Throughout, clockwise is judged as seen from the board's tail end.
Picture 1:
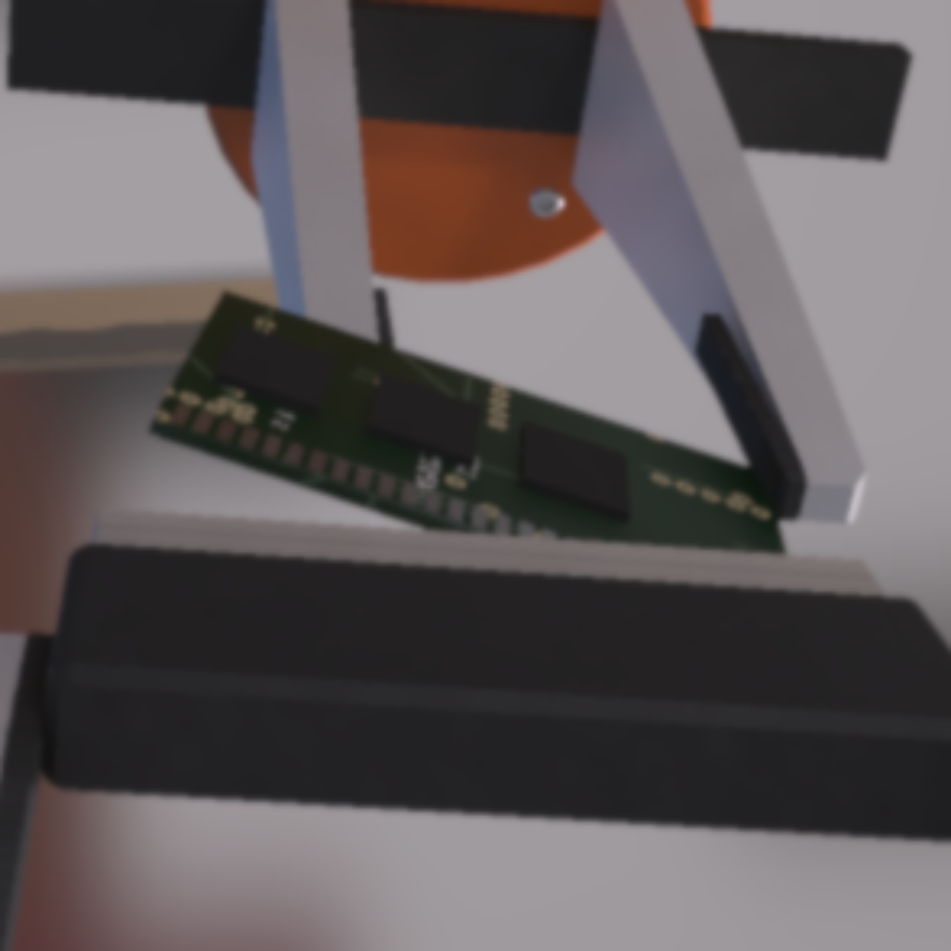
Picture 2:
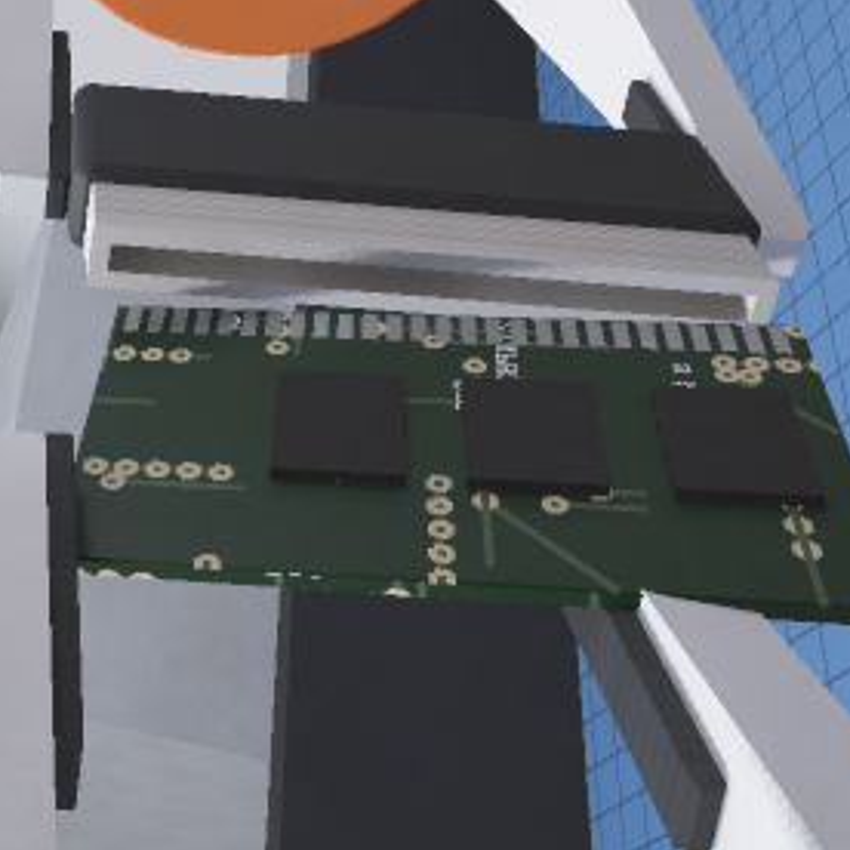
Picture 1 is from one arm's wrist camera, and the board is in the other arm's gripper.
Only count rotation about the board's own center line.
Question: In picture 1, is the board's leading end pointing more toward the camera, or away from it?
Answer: toward
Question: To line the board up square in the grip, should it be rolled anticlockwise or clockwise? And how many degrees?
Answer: clockwise, 10.9 deg
